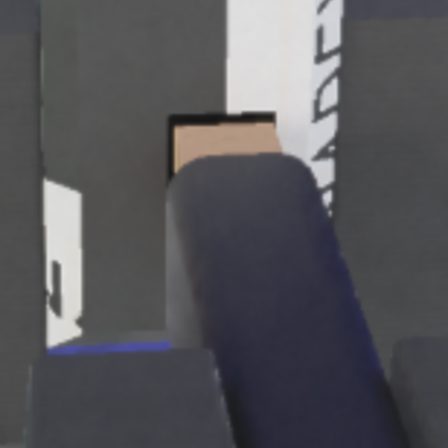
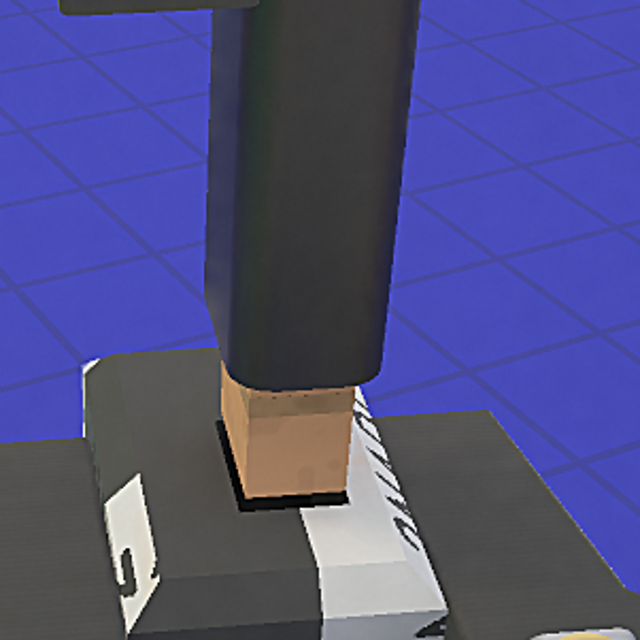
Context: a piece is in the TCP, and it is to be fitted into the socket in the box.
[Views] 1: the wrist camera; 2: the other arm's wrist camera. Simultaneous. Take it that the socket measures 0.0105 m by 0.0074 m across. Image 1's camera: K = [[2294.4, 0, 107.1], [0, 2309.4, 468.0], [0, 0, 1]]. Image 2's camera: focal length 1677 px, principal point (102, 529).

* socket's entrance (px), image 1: (220, 183)
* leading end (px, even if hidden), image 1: (221, 188)
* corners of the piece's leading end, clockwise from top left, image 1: (176, 127), (270, 123), (265, 247), (175, 251)
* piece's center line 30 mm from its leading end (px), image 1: (285, 422)
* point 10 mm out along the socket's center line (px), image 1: (239, 252)
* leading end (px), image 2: (281, 452)
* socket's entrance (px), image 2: (280, 461)
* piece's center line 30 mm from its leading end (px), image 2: (310, 19)
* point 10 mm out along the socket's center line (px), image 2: (288, 334)
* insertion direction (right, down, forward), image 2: [0.01, 0.78, 0.62]
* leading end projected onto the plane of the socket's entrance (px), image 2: (280, 461)
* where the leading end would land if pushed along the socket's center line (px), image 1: (220, 183)
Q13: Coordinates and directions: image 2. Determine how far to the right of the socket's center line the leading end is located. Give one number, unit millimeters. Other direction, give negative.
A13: 0.0
